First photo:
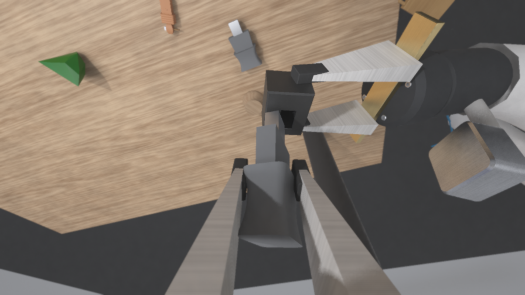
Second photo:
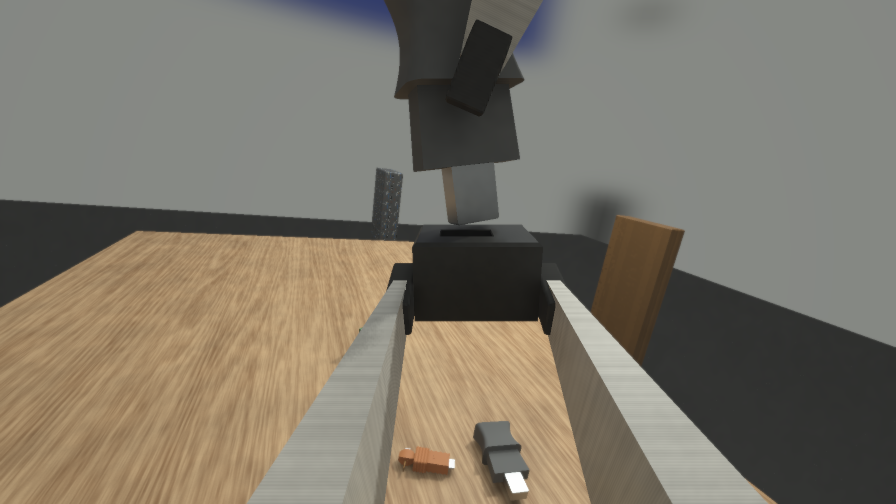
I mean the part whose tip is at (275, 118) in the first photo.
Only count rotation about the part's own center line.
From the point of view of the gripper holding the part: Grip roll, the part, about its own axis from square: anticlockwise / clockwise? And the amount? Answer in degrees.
Anticlockwise, 20°
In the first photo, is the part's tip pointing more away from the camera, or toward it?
Away
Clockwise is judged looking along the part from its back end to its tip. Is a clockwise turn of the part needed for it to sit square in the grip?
Yes
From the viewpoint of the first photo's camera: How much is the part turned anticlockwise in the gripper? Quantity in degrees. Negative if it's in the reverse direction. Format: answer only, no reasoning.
20
